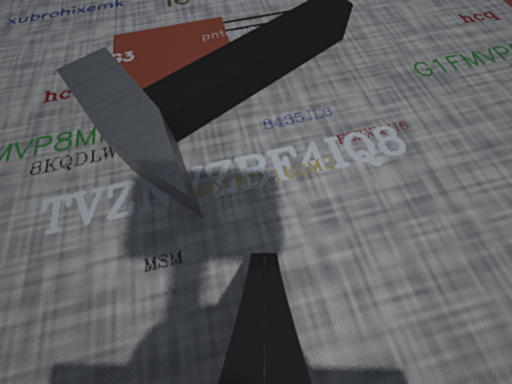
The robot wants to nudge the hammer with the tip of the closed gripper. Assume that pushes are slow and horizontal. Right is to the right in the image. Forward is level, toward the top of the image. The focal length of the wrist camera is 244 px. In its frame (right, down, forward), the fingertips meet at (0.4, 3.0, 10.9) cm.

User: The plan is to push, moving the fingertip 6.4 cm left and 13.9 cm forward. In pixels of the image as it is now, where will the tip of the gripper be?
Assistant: (170, 57)

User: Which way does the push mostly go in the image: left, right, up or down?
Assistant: up

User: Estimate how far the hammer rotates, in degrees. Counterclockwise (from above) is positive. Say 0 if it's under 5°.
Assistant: 35
